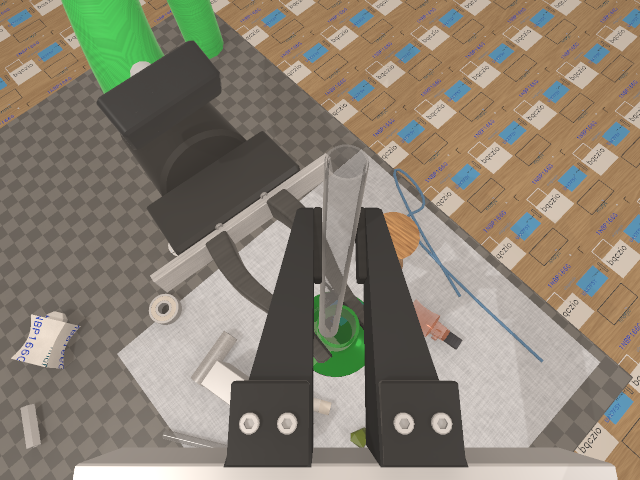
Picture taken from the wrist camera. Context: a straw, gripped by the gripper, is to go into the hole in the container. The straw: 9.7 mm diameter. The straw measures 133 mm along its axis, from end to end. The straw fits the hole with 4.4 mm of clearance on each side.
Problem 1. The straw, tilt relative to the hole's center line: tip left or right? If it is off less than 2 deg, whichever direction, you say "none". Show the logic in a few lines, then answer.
Tip at [328, 328]
50 mm back along its center line: [332, 293]
If it were straight, that would be at [330, 313]
The difference has a component of 1.5 px right
At about 2.56 px/mm, that's 1.5 / 2.56 = 0.6 mm
Its back end leans asin(0.6 / 50) = 1° that way, so its tip points left
Answer: none

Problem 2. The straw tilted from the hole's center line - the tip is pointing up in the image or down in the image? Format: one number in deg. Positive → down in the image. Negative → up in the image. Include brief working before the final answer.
Tip at [328, 328]
50 mm back along its center line: [332, 293]
If it were straight, that would be at [330, 313]
The difference has a component of 20.3 px up in the image
At about 2.55 px/mm, that's 20.3 / 2.55 = 8.0 mm
Its back end leans asin(8.0 / 50) = 9° that way, so its tip points down in the image
Answer: 9

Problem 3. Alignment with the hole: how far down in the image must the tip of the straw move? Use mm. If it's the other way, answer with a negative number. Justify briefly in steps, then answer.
Tip at [328, 328], hole at [338, 325]
Gap along the axis ≈ 2.0 mm
Pushed straight in, it lands at [328, 328]
Its miss has a component of 2.7 px down in the image
Scale that way ≈ 2.0 px/mm
Offset = 2.7 / 2.0 = 1.4 mm
Answer: -1.4

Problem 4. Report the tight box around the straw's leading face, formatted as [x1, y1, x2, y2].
[318, 318, 338, 337]

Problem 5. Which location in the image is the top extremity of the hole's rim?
[337, 307]

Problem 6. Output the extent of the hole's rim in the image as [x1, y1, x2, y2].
[319, 307, 356, 344]

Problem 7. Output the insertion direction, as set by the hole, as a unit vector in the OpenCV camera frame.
[0.00, 0.31, 0.95]
